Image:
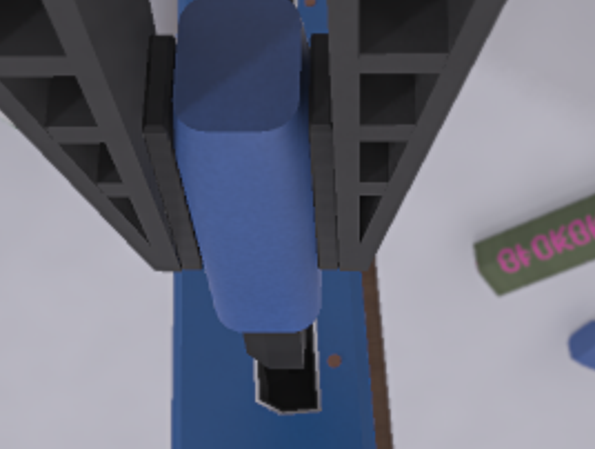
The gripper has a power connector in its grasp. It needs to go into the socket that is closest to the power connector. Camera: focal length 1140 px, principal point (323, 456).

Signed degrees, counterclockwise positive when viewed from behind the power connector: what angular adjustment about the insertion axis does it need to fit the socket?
+4
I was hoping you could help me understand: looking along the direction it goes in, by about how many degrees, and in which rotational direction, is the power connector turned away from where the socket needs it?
4° clockwise
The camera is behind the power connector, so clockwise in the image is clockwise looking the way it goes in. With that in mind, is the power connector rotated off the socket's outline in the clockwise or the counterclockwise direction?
It's rotated off in the clockwise direction.
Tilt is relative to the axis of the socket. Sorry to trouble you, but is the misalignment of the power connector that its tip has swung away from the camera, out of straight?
Yes
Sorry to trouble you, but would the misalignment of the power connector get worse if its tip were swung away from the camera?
Yes
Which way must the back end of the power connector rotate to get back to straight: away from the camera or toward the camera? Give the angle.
Away from the camera, 9°
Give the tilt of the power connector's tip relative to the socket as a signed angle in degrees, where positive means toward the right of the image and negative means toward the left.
-2°
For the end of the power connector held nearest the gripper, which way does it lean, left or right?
right
